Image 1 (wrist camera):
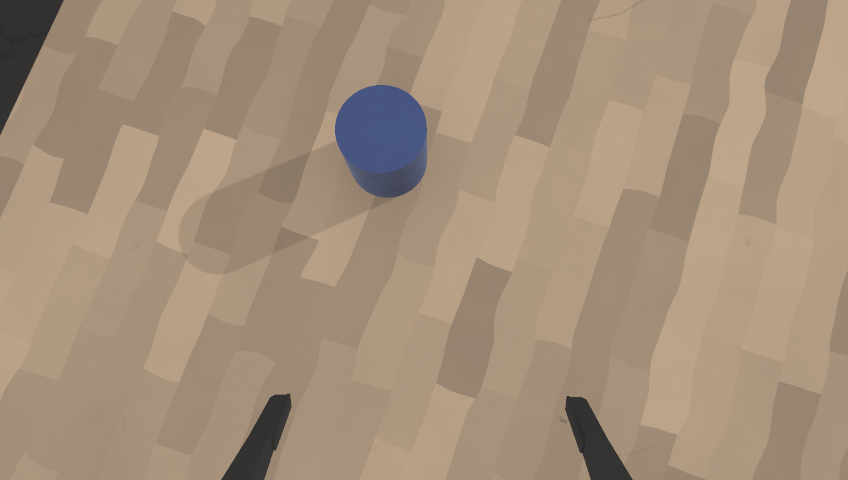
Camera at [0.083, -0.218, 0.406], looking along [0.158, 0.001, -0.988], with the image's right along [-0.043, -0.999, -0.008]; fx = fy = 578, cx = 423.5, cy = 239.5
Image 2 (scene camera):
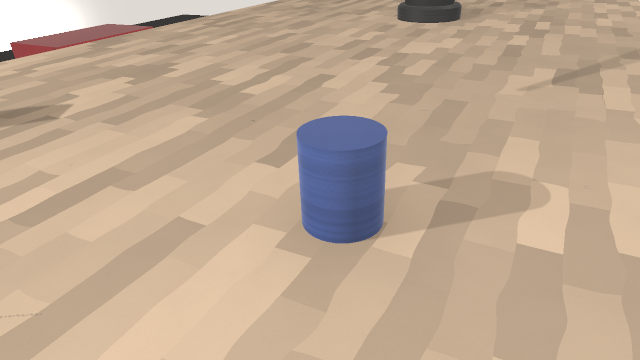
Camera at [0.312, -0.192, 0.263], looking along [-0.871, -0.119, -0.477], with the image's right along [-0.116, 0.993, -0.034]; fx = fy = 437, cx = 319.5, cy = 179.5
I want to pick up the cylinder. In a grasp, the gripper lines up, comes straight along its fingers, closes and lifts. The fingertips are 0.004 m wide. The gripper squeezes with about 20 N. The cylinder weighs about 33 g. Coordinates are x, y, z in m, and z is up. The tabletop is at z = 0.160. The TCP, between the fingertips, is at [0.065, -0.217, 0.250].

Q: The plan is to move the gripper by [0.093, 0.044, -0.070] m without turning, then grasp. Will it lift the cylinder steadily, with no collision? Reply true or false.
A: false

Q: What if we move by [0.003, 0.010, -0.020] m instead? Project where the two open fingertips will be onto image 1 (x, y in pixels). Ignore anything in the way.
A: [273, 384] and [515, 386]
